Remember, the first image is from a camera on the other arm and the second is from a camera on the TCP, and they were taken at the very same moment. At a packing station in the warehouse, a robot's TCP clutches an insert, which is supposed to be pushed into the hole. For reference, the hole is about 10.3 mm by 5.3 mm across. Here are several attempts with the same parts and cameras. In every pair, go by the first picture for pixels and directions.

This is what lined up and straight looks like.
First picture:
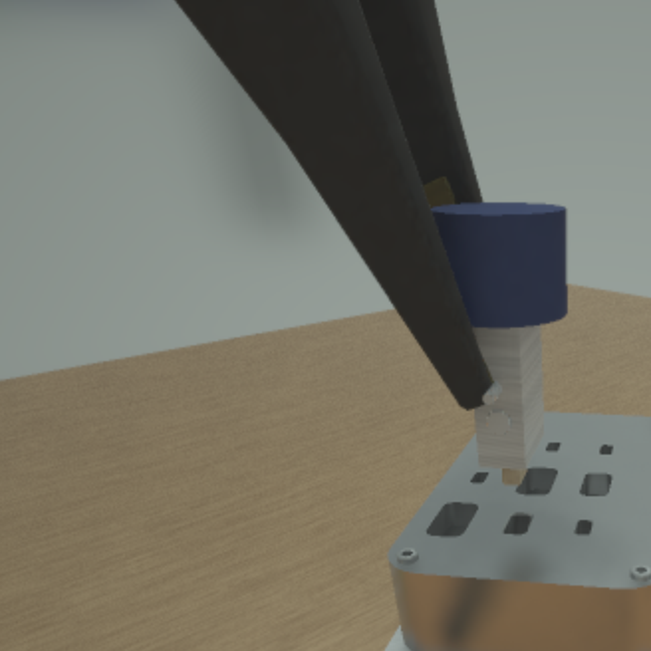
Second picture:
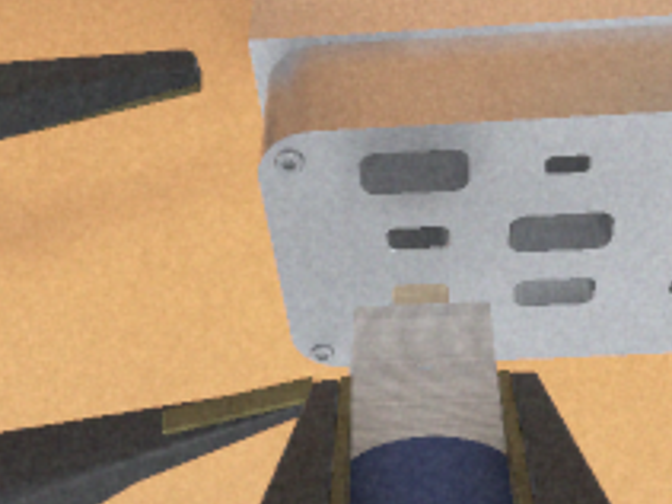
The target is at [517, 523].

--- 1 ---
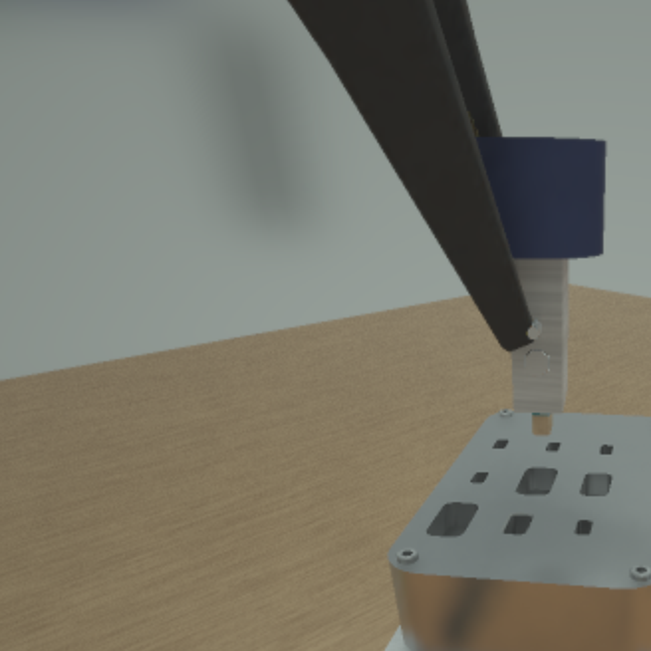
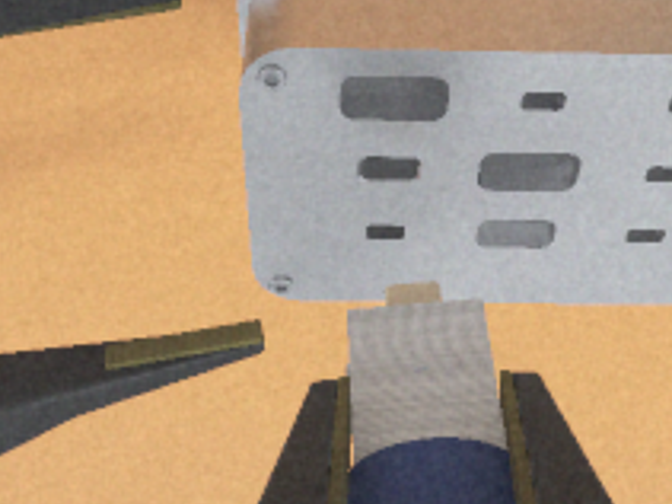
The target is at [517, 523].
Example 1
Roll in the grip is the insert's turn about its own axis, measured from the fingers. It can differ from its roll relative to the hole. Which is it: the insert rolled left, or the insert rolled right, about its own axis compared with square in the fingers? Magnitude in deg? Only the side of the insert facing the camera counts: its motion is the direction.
0.0 degrees

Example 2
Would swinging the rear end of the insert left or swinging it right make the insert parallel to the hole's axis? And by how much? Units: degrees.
left, 1.0 degrees

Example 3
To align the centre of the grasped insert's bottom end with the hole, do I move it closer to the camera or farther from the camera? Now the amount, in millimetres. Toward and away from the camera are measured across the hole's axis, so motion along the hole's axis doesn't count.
closer, 2 mm

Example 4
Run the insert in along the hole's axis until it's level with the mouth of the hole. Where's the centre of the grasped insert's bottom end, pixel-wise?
[546, 518]

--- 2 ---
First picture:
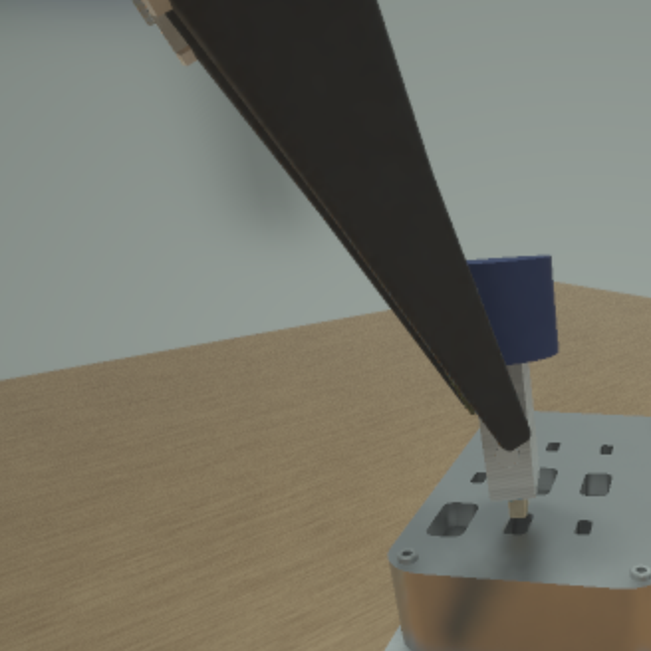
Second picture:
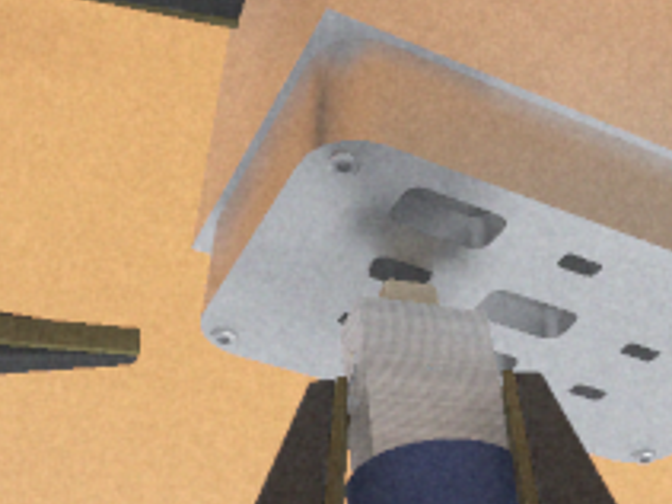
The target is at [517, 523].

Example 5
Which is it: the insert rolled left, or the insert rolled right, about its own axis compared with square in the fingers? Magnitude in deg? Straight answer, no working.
left, 21.2 degrees

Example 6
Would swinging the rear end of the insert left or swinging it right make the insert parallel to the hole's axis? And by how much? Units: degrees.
right, 3.3 degrees

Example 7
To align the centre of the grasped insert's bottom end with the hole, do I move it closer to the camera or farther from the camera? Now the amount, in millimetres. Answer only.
closer, 1 mm

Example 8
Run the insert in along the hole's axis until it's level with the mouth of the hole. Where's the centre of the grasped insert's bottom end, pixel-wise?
[520, 520]

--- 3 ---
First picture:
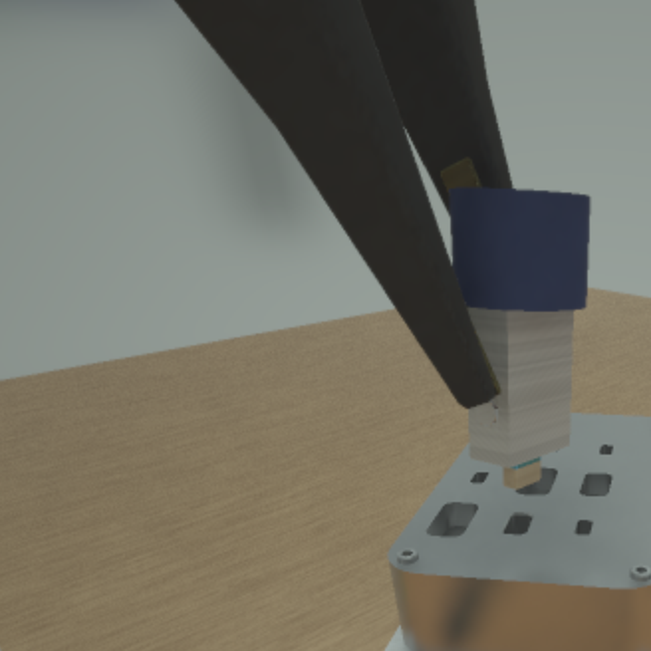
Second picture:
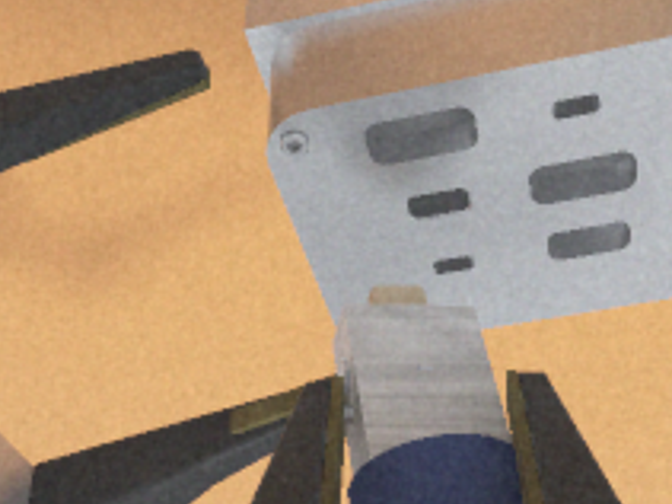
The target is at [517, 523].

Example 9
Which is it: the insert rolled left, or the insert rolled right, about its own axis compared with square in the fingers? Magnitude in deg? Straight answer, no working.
left, 16.0 degrees

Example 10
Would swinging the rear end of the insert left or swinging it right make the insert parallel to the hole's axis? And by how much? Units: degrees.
left, 2.7 degrees

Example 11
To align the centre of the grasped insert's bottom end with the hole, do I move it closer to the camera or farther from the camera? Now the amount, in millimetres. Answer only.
farther, 9 mm

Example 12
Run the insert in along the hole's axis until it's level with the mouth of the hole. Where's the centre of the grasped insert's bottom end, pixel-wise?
[525, 542]
